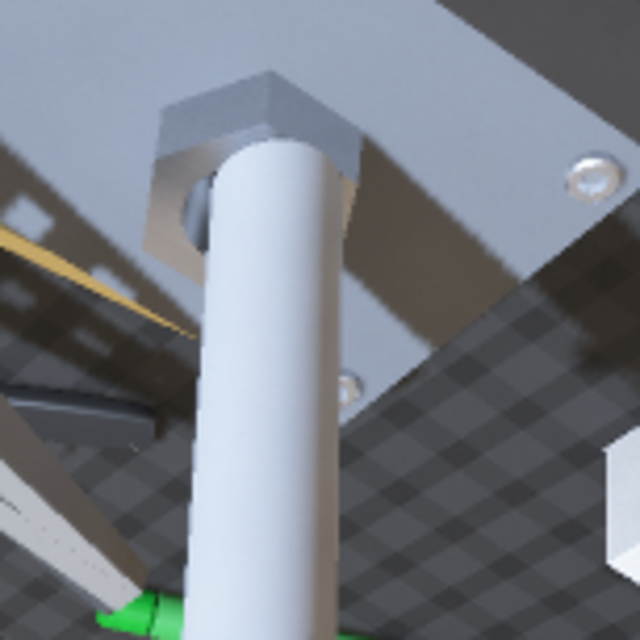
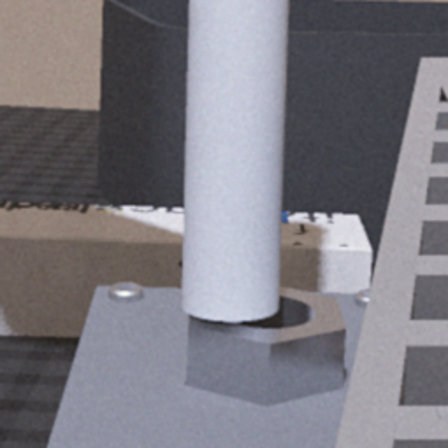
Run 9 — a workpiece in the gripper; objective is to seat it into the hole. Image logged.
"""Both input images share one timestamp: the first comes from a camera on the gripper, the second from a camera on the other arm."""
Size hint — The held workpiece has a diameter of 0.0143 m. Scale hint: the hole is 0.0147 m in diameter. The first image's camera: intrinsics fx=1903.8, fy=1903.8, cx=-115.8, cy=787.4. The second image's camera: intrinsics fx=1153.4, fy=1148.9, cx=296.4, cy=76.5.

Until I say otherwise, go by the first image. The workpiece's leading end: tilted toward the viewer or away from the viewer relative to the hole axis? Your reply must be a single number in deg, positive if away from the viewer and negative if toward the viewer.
-1
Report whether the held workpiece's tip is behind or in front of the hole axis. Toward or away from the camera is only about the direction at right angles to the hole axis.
in front
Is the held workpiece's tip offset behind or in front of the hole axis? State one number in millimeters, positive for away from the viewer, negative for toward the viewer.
-4.3
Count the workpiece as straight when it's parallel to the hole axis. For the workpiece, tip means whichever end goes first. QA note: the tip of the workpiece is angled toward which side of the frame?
Left
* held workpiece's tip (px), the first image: [276, 192]
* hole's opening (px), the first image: [246, 217]
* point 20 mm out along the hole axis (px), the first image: [230, 342]
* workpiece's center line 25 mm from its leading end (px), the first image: [270, 355]
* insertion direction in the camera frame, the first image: [0.19, -0.83, 0.52]
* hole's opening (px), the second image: [265, 310]
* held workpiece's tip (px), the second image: [230, 306]
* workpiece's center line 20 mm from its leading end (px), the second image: [234, 172]
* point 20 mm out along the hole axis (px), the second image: [272, 179]
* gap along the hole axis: 0.5 mm
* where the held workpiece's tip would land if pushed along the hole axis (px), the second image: [230, 309]
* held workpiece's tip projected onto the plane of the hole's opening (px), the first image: [277, 189]
